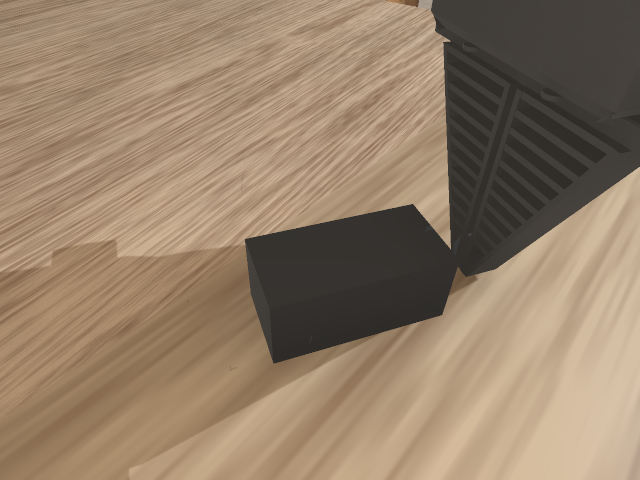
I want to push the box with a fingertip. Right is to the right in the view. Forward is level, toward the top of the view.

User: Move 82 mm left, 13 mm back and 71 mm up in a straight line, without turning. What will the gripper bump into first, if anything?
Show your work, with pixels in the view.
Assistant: Path of the gripper's tip: (473, 264) to (239, 100)
Height above the table: 4 mm to 75 mm
After 21 mm, a finger hits the box at (435, 231).
Answer: The box
